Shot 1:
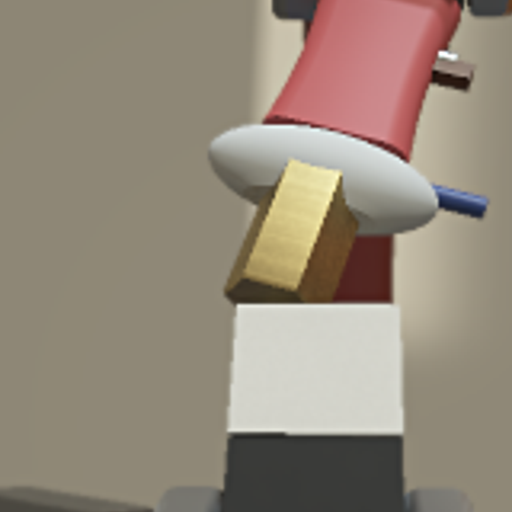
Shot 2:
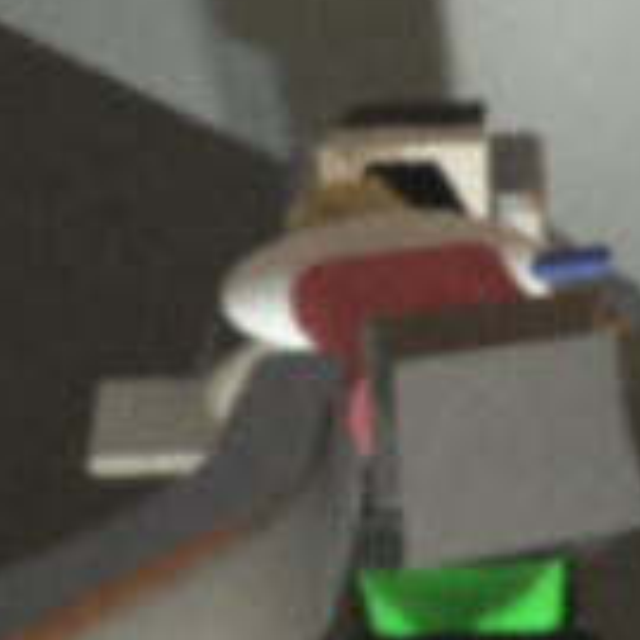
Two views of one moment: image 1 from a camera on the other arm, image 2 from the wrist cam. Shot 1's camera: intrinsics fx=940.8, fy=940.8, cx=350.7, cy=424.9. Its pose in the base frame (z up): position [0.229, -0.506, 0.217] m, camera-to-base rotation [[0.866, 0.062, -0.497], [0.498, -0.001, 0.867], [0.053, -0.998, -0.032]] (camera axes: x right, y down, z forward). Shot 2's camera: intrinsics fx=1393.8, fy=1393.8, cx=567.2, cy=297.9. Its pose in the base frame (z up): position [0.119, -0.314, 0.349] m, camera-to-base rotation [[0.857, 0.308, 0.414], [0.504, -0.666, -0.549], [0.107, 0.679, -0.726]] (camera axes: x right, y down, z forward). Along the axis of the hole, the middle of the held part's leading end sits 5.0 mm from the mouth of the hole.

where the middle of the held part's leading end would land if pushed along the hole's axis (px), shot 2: [352, 221]
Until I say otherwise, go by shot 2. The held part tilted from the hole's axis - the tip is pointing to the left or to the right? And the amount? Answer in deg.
16.7° left
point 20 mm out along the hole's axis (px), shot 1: [323, 216]
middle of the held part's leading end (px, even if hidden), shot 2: [347, 230]
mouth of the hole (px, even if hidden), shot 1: [320, 342]
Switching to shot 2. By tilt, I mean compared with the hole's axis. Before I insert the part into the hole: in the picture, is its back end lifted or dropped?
Dropped
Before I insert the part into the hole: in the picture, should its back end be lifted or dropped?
Lifted
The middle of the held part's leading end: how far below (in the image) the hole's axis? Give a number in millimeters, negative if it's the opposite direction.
0.3
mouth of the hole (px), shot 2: [405, 218]
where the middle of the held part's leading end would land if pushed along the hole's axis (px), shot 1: [270, 342]
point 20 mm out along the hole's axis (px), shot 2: [394, 255]
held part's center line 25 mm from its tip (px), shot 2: [399, 290]
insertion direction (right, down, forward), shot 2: [-0.06, -0.24, 0.97]
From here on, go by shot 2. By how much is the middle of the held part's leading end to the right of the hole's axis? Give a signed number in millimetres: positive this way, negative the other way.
-6.2
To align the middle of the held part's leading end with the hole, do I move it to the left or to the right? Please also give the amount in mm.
6.2 mm right
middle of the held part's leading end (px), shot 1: [272, 308]
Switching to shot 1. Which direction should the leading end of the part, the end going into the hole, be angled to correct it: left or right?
right
